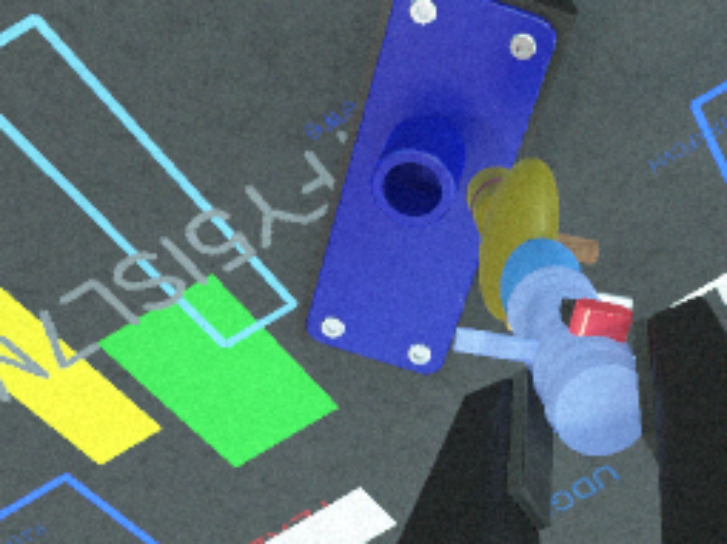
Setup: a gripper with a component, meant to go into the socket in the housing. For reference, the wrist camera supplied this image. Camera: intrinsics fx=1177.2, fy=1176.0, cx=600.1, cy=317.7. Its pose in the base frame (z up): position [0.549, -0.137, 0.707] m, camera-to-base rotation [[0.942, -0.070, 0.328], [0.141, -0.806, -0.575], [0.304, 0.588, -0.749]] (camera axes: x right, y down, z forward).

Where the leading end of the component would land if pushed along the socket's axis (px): (499, 174)
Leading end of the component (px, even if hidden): (494, 194)

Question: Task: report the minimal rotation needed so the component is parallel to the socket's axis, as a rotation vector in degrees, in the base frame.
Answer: [8, -13, 4]

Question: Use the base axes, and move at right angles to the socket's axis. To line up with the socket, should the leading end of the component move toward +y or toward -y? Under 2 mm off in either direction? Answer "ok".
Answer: -y
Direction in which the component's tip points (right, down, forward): [-0.23, -0.39, 0.89]

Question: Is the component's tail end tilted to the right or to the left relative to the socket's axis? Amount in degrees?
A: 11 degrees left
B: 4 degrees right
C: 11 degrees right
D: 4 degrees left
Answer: C

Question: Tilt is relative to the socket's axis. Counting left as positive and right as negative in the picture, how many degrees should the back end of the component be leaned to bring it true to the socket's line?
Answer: 11°

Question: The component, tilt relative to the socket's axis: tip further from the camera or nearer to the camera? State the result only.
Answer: Further

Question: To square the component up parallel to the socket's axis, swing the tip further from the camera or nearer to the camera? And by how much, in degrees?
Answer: Nearer, 12 degrees
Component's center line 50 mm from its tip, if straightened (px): (457, 350)

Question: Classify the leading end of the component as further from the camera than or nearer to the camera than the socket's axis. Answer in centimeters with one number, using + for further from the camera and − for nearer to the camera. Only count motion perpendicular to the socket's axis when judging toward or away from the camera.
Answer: -0.8
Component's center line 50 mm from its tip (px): (550, 304)

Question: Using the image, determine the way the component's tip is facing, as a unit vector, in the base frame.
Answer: [0.10, -0.23, -0.97]
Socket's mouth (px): (412, 189)
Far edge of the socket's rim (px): (405, 215)
